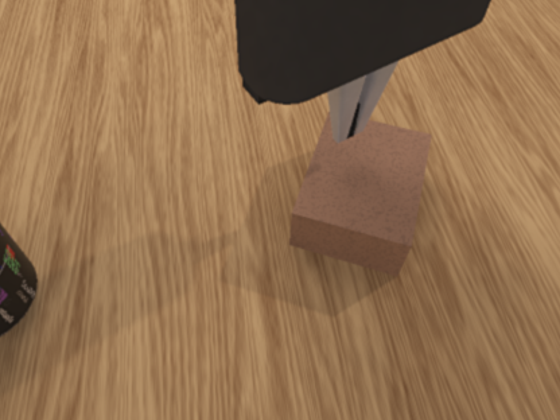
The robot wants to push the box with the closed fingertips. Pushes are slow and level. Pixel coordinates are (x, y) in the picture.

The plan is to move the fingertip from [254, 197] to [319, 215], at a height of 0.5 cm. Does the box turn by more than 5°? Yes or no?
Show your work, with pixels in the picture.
In the picture, it goes mostly right.
The center of mass is at [361, 189]. Projected to the push's height, it's at [358, 200].
The push's line passes below the center of mass.
Pushing right, below the center of mass, turns it counterclockwise.
Answer: Yes
